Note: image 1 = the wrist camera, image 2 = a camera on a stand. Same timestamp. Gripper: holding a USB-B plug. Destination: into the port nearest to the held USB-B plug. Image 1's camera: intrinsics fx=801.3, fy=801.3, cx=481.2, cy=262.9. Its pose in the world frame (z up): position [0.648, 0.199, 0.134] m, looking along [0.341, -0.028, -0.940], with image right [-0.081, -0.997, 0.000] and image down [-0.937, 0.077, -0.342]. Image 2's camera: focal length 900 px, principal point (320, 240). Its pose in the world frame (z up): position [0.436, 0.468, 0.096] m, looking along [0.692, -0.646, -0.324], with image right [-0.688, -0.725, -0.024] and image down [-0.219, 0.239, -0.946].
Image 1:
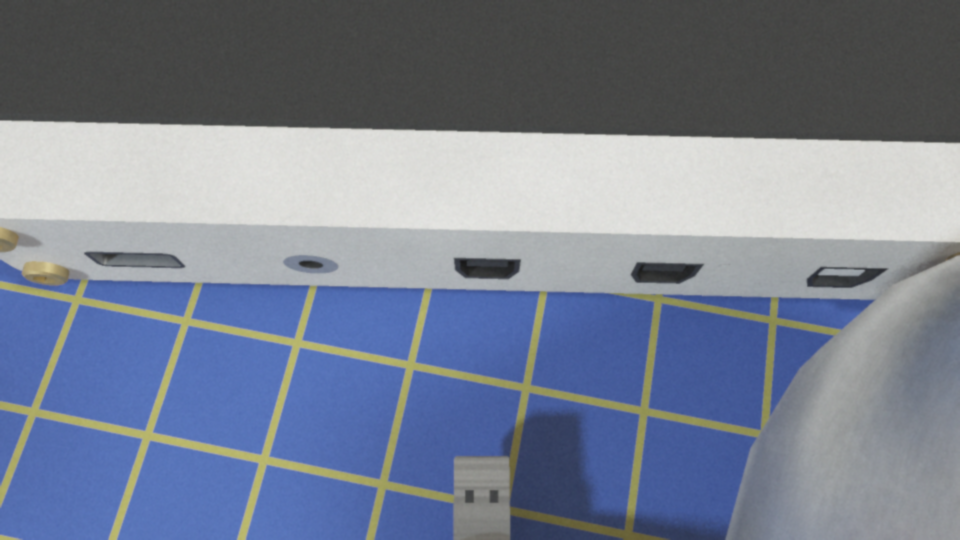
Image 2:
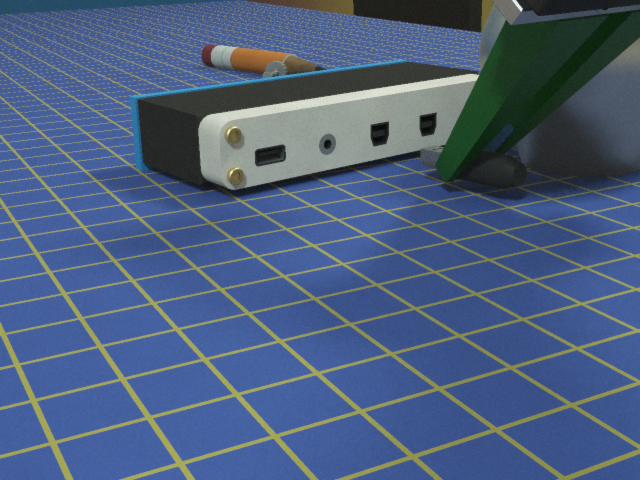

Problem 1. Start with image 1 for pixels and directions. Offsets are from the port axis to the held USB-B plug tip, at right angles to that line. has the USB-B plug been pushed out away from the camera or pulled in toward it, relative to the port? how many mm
pushed out away from the camera, 4 mm
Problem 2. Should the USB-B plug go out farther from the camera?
No
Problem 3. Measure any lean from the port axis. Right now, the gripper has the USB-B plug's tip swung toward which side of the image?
Left
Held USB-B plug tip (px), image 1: (481, 459)
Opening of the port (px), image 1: (487, 268)
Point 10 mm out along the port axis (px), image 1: (485, 330)
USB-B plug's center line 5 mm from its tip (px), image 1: (481, 493)
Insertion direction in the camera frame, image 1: [0.03, -0.94, 0.34]
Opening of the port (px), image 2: (379, 134)
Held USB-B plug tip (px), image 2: (427, 155)
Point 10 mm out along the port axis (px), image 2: (395, 137)
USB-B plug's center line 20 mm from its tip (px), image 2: (464, 163)
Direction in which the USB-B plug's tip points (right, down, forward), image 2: [-0.63, -0.22, 0.75]
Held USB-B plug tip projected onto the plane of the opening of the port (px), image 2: (379, 144)
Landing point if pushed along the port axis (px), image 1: (486, 277)
